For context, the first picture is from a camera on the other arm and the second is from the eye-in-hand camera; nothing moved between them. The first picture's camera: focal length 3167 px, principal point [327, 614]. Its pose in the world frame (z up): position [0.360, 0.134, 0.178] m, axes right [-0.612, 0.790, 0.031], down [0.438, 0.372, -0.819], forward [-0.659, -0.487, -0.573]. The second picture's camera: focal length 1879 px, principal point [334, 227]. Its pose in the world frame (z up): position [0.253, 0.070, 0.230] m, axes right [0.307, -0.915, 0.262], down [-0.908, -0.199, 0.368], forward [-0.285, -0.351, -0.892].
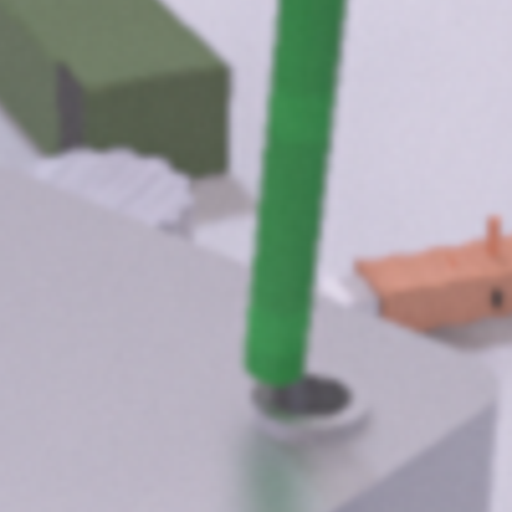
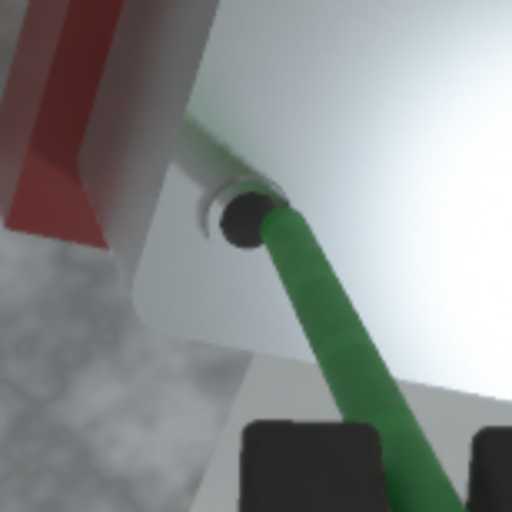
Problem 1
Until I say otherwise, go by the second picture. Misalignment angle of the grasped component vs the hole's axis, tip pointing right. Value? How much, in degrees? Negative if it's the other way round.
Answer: 6

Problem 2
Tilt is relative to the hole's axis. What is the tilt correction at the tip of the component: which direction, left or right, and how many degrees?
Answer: Left, 6°

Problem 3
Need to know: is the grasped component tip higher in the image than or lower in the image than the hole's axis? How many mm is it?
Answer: 1 mm lower

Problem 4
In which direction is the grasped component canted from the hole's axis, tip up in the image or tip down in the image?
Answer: down
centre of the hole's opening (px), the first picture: [310, 396]
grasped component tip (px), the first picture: [274, 364]
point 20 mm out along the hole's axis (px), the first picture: [318, 156]
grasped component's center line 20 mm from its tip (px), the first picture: [297, 148]
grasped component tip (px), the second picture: [284, 230]
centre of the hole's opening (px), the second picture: [250, 220]
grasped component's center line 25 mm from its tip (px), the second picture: [319, 299]
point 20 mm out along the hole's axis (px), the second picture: [297, 298]
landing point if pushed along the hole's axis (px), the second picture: [280, 224]
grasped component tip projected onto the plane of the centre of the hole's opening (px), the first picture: [273, 383]

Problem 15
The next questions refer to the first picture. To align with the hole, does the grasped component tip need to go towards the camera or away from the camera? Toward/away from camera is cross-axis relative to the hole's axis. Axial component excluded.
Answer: towards

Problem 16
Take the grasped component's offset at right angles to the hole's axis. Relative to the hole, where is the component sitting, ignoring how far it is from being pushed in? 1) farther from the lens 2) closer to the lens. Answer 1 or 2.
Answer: 1
